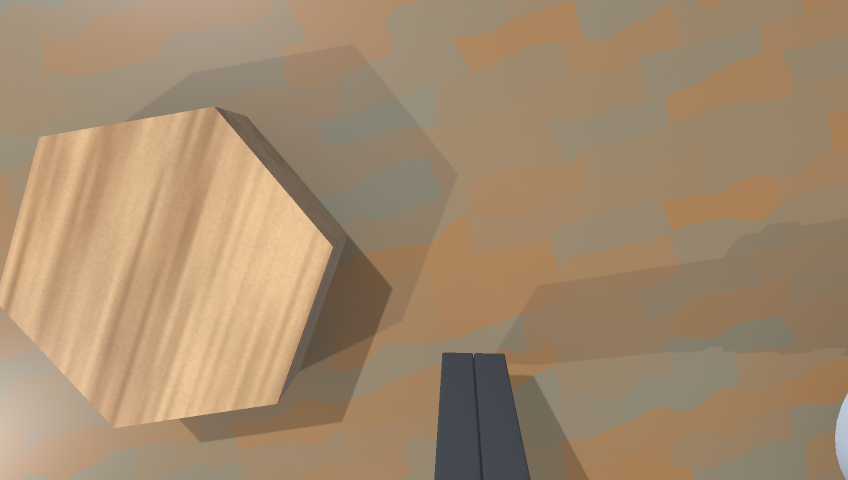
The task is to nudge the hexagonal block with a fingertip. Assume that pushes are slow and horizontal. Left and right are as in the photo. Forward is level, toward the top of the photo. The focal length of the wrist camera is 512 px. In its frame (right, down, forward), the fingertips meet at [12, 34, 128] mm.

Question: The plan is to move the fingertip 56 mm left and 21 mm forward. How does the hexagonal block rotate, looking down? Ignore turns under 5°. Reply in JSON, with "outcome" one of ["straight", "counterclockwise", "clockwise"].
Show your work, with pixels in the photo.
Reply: The push goes from [471, 377] to [243, 295].
In the photo, it goes mostly left.
The center of mass is at [182, 266]. Projected to the push's height, it's at [176, 268].
The push's line passes through the center of mass.
Pushing left, through the center of mass, slides it with almost no turn.
Answer: {"outcome": "straight"}

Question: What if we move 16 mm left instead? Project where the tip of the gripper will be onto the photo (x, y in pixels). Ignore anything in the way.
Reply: [405, 376]

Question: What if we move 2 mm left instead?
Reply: [462, 375]

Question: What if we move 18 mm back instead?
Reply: [470, 446]
